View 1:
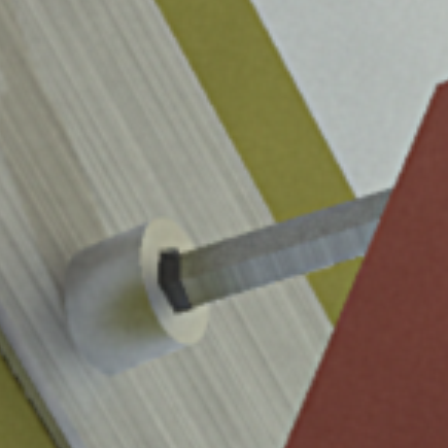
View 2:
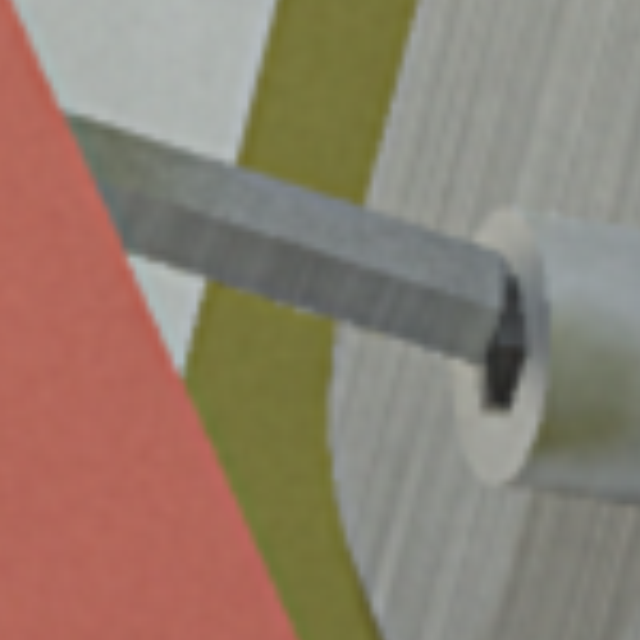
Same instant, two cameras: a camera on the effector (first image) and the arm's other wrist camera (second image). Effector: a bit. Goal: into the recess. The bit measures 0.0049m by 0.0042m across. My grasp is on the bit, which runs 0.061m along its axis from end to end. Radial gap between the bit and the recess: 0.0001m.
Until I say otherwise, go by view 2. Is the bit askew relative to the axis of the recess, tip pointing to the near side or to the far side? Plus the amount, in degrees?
0 deg

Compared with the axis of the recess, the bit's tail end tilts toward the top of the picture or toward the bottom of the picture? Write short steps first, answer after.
Tip at x=487, y=309
10 mm back along its center line: x=242, y=230
If it were straight, that would be at x=237, y=270
The difference has a component of 40.7 px toward the top of the picture
At about 27.56 px/mm, that's 40.7 / 27.56 = 1.5 mm
Its tail end leans asin(1.5 / 10) = 9° that way, so its tip points toward the bottom of the picture
Answer: Up

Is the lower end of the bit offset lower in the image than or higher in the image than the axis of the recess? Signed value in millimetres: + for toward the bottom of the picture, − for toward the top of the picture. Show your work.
Tip at x=487, y=309, recess at x=499, y=344
Gap along the axis ≈ 0.4 mm
Pushed straight in, it lands at x=498, y=311
Its miss has a component of 32.9 px toward the top of the picture
Scale that way ≈ 27.66 px/mm
Offset = 32.9 / 27.66 = 1.2 mm
Answer: -1.2
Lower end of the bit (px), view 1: x=188, y=280
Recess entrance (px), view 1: x=175, y=279
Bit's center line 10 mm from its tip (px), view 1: x=307, y=243
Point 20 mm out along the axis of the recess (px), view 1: x=401, y=188
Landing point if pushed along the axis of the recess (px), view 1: x=184, y=282

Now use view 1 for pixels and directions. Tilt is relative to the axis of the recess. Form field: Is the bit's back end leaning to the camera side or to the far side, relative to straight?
The back end leans 7° to the far side.

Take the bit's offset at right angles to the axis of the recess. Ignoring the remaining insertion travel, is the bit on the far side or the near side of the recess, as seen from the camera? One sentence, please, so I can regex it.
It is on the far side.
